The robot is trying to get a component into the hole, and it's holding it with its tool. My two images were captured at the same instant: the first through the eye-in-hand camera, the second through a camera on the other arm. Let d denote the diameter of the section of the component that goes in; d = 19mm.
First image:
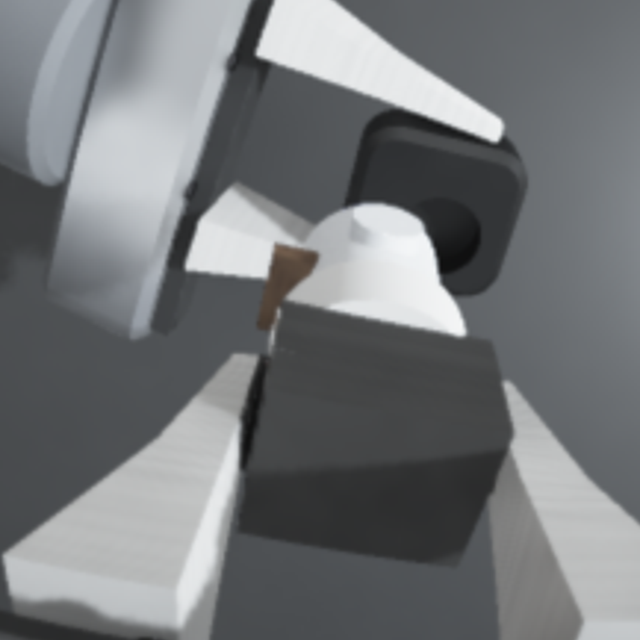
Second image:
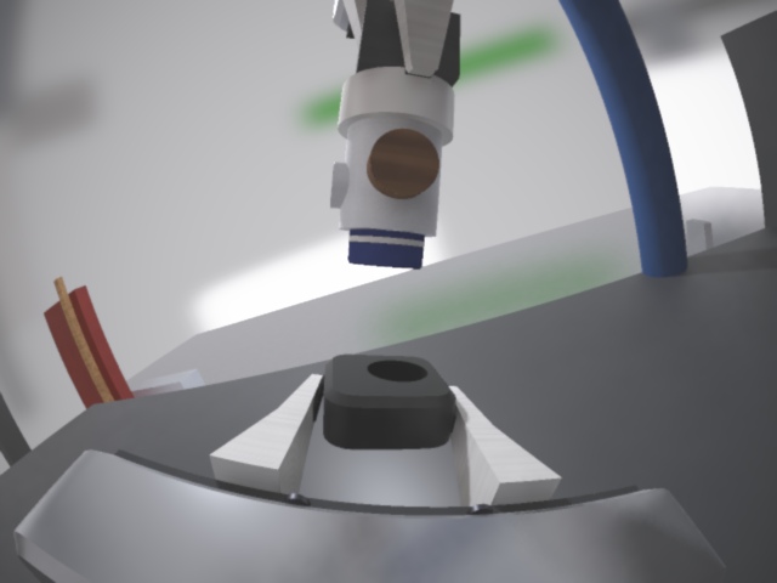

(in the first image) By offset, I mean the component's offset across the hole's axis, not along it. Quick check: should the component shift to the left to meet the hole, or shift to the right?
It should shift to the right.
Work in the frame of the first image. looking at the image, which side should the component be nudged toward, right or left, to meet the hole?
right
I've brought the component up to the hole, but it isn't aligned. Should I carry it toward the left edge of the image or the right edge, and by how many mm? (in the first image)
The right edge, 15.1 mm
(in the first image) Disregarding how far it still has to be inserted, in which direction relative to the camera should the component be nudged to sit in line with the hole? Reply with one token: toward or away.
away
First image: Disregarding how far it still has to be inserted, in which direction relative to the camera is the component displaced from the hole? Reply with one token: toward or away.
toward
